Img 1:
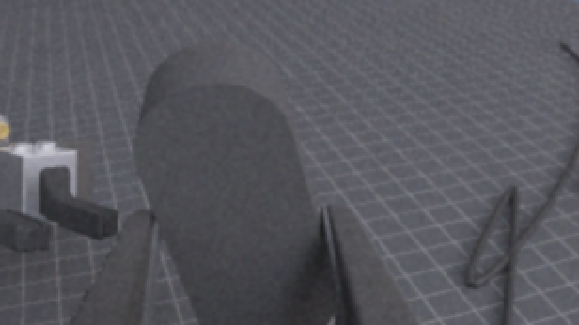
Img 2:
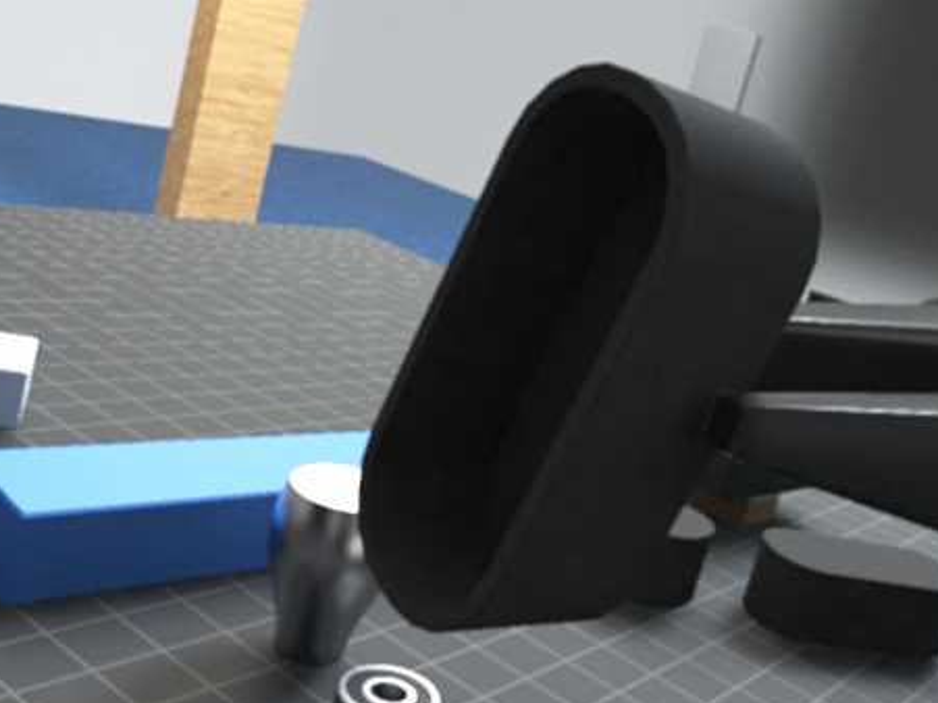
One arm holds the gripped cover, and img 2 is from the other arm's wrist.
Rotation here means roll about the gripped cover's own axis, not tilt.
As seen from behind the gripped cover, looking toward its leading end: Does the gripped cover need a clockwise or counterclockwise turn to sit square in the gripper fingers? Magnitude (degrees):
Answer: Clockwise, 14°
